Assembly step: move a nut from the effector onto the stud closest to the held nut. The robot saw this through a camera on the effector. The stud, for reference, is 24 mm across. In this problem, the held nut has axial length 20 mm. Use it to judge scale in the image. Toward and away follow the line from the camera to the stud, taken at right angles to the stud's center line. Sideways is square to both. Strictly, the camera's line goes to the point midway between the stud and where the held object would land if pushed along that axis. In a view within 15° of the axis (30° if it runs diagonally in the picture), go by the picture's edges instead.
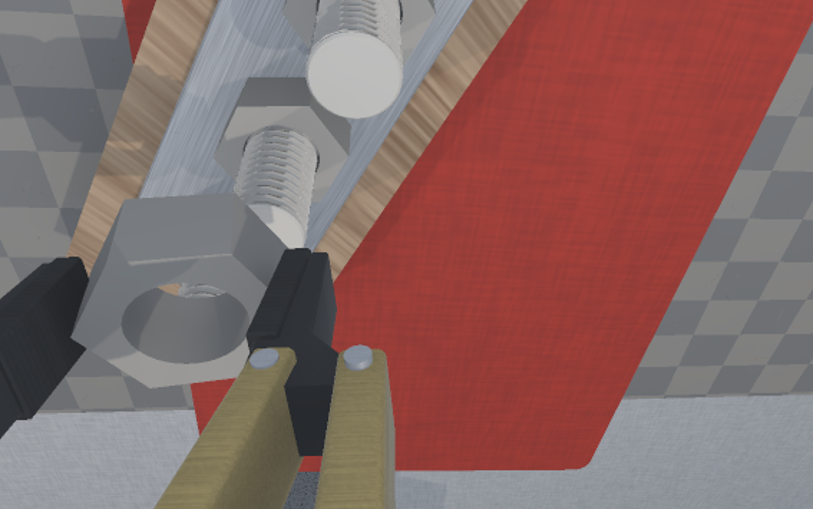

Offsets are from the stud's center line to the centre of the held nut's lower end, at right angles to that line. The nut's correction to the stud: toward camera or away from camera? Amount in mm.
Away from camera, 12 mm.
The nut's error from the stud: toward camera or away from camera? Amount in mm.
Toward camera, 12 mm.
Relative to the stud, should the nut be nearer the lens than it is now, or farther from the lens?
Farther
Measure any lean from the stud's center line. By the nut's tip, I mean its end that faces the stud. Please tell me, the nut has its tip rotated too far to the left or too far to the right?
Too far to the left.
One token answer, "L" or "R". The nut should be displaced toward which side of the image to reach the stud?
R
